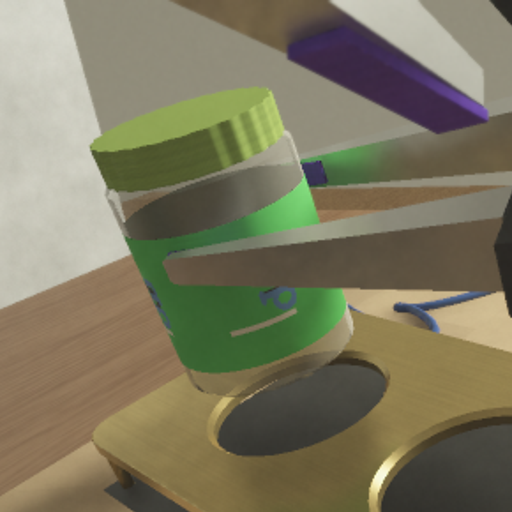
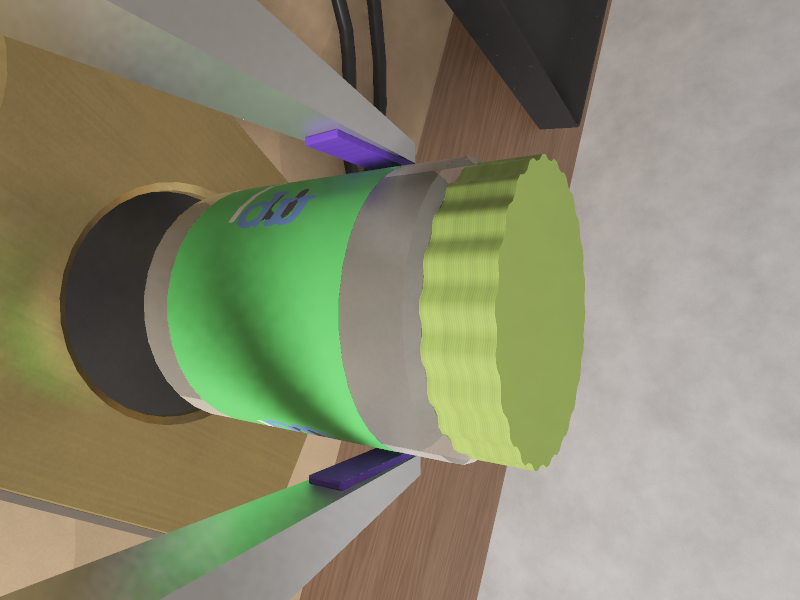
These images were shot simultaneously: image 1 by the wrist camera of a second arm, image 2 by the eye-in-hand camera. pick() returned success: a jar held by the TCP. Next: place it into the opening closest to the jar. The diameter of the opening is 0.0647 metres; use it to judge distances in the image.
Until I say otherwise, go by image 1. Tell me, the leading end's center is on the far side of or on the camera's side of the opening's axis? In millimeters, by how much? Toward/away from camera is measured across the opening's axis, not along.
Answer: far side, 1 mm

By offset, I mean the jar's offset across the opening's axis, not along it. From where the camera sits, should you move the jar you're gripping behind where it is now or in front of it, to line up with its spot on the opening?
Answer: In front

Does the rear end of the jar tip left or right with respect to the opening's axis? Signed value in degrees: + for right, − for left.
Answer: 0.0
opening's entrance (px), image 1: (298, 399)
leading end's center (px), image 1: (273, 353)
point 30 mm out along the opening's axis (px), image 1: (270, 326)
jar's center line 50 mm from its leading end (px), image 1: (221, 219)
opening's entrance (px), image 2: (191, 303)
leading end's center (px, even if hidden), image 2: (244, 304)
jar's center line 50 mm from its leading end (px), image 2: (400, 308)
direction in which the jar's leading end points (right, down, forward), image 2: [-0.85, -0.01, 0.53]
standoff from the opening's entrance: 20 mm
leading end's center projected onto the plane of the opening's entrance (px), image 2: (199, 303)
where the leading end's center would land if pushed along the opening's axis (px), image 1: (291, 399)

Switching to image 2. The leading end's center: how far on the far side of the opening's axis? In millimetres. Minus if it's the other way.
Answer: 3

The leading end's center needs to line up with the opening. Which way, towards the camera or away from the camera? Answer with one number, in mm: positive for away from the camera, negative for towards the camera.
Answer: -3
